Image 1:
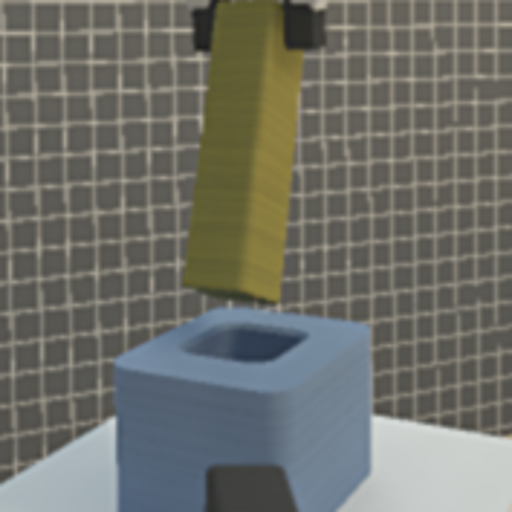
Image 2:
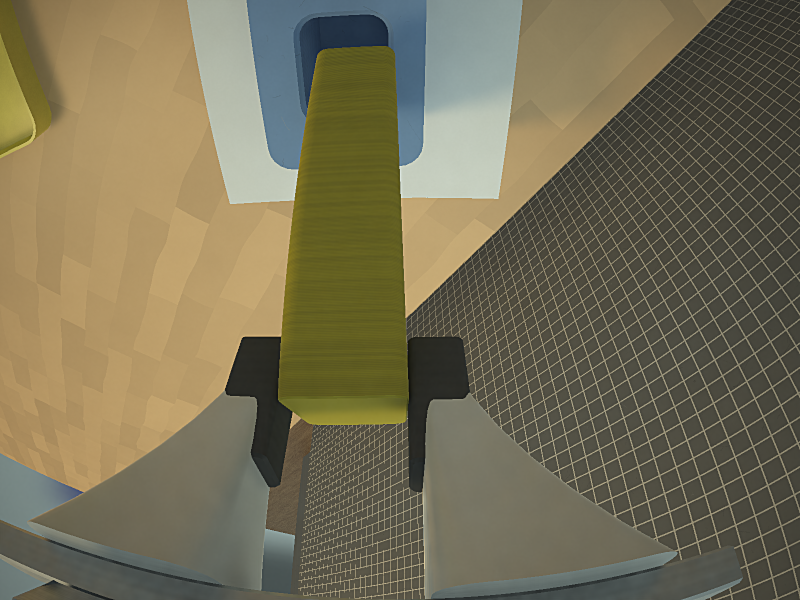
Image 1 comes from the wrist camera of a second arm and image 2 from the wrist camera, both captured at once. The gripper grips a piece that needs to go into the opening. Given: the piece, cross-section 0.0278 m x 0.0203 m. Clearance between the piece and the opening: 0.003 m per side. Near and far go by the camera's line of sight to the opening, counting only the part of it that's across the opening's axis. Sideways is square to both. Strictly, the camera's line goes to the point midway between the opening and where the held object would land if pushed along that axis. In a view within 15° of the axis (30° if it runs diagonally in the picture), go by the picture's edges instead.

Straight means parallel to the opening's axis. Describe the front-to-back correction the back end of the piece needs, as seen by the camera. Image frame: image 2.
Leaning toward the camera
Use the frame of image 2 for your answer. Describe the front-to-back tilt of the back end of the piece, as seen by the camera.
Leaning away from the camera
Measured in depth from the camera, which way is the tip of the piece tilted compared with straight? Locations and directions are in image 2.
Toward the camera
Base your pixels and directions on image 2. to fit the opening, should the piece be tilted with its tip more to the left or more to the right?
right
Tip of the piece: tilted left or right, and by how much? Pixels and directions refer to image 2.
Left by 8°
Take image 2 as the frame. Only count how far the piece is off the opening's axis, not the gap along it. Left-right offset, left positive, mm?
-5 mm
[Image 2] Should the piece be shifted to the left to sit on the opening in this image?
Yes
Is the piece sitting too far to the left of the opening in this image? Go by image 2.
No
